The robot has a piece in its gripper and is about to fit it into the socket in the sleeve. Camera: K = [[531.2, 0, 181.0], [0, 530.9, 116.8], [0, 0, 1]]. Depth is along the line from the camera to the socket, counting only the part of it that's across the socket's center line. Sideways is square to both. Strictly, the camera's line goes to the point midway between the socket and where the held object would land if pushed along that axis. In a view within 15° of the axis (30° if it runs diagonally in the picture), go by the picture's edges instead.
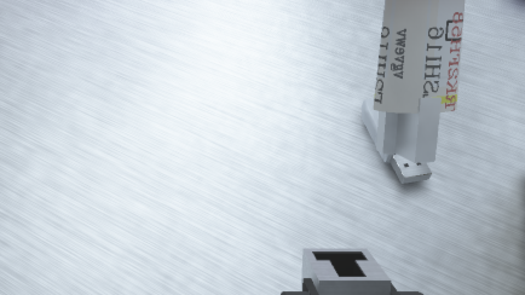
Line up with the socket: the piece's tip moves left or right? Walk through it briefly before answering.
Leading end at (410, 156), socket at (344, 263)
Gap along the axis ≈ 23.9 mm
Pushed straight in, it lands at (400, 264)
Its miss has a component of 56.2 px right
Scale that way ≈ 5.05 px/mm
Offset = 56.2 / 5.05 = 11.1 mm
Answer: Left
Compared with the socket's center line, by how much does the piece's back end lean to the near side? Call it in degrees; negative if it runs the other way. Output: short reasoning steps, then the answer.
If it were straight, the piece would be seen about 75° from end-on
It's seen about 75° from end-on
Its back end leans 75 - 75 = 0°
Answer: 0
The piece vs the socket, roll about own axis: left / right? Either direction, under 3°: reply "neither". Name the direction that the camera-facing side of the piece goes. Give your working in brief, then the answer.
Across its leading end, its midline runs from (389, 157) to (431, 155)
Matched to the socket, that would run from (387, 156) to (433, 156)
So it's rolled about 9° right
Answer: Right
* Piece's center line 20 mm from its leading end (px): (419, 57)
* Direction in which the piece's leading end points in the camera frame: [0.00, 0.98, 0.21]
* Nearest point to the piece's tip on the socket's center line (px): (351, 155)
